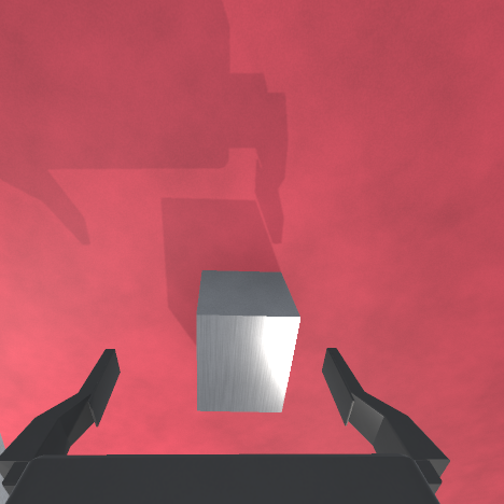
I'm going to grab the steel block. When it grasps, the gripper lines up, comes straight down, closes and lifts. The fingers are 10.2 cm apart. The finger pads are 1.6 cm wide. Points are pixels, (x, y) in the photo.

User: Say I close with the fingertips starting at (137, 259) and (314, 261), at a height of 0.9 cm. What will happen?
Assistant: The fingers miss it, and close on air.
